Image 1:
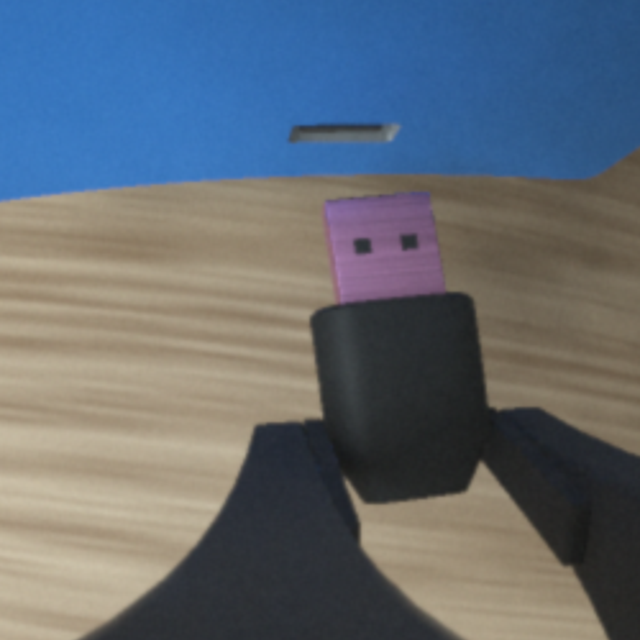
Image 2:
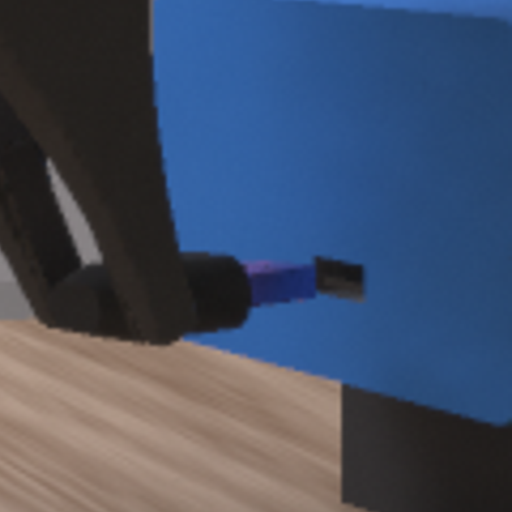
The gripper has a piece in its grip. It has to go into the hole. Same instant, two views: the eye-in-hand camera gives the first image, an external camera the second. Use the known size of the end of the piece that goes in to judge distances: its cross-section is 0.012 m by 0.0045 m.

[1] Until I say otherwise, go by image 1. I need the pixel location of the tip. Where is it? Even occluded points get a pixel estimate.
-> (374, 200)
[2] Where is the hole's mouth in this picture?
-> (343, 133)
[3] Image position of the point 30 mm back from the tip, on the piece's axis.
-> (412, 464)
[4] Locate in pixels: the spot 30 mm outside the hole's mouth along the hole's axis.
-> (371, 387)
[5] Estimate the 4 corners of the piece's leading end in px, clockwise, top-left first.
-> (324, 199), (429, 190), (420, 201), (320, 210)
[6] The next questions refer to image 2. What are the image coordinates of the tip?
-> (290, 279)
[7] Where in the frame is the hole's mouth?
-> (338, 279)
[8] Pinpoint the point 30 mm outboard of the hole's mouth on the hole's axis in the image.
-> (141, 296)
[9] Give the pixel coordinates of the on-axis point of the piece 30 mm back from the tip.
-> (98, 304)
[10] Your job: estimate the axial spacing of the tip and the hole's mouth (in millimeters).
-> 8.8 mm
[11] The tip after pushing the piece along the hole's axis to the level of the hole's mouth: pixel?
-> (347, 274)
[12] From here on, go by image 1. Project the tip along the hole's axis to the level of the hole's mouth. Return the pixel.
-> (364, 129)
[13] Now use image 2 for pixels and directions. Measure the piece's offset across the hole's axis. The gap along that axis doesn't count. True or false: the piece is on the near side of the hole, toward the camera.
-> True
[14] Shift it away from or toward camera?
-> Away
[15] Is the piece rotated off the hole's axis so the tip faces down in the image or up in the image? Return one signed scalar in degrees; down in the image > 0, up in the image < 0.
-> -2
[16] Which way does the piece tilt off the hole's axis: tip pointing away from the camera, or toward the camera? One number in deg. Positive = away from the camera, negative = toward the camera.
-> 3
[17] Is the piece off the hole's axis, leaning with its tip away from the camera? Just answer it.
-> Yes
